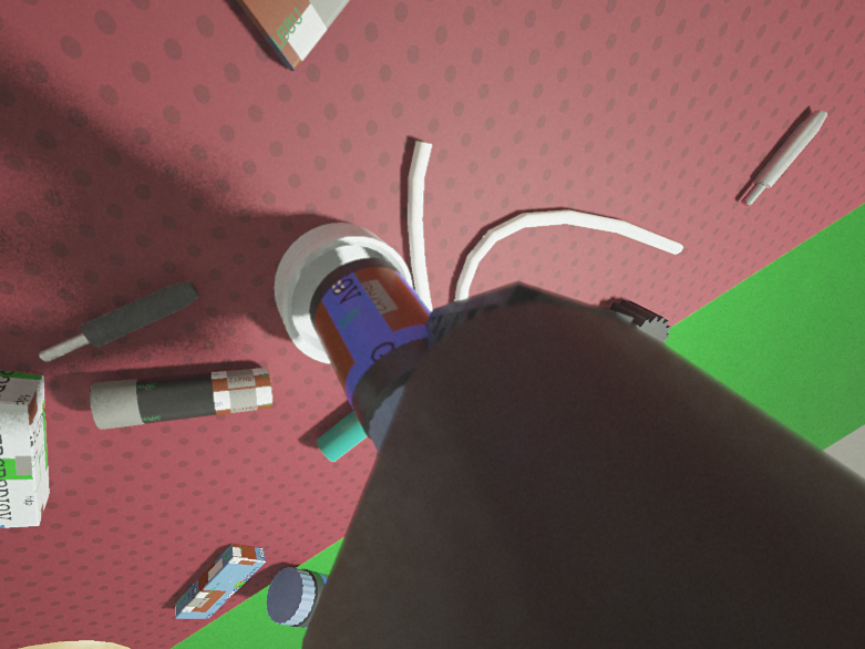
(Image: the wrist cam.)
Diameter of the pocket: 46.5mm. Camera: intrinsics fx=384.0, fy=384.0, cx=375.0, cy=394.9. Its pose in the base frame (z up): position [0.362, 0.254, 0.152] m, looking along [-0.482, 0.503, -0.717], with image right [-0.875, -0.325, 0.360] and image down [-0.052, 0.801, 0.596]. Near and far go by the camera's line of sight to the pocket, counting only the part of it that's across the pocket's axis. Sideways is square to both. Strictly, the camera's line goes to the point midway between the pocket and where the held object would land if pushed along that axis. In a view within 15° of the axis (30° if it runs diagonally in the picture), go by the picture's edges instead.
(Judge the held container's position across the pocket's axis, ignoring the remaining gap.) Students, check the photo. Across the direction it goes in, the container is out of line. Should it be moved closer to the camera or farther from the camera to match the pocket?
Farther

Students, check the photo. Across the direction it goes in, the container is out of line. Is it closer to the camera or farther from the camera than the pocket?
Closer

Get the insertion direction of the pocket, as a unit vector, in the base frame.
[0.00, 0.00, -1.00]

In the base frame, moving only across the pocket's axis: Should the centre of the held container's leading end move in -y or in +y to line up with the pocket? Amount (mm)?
5.7 mm +y

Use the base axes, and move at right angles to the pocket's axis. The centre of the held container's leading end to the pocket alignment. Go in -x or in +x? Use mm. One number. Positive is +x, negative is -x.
-2.4

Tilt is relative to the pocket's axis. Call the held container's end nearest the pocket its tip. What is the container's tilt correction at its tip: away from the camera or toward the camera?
The tip needs 12.0° away from the camera.

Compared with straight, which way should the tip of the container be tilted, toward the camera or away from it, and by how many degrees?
Away from the camera, 12.0°

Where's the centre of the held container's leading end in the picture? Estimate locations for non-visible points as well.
[356, 300]

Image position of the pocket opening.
[351, 306]

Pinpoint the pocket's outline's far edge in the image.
[379, 343]

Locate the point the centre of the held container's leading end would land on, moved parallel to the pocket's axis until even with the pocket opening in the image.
[349, 292]
